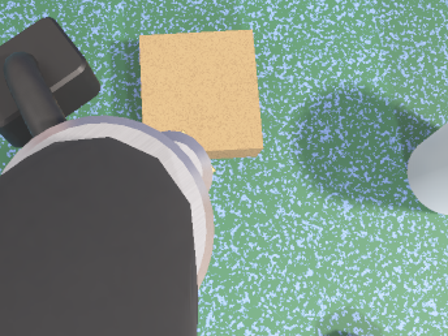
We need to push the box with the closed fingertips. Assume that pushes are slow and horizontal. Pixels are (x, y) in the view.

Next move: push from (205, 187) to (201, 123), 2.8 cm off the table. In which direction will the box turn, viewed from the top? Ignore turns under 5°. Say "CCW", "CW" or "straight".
straight
